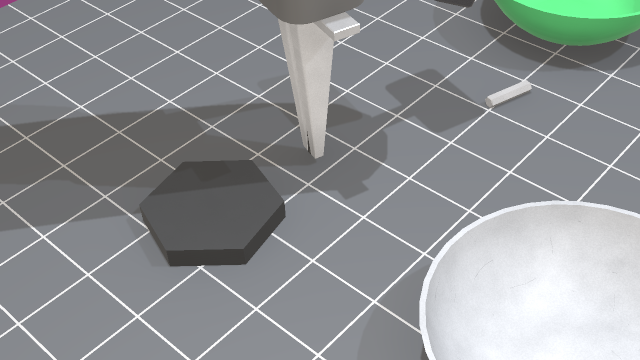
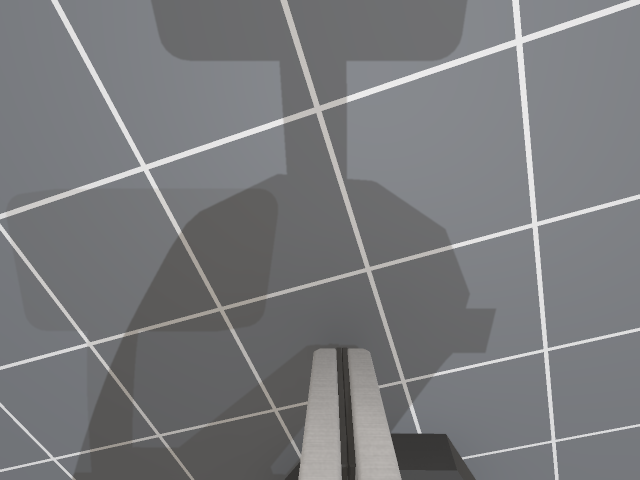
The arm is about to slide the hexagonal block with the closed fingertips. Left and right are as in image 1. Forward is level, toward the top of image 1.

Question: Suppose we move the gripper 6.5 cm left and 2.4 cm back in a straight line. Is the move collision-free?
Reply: No
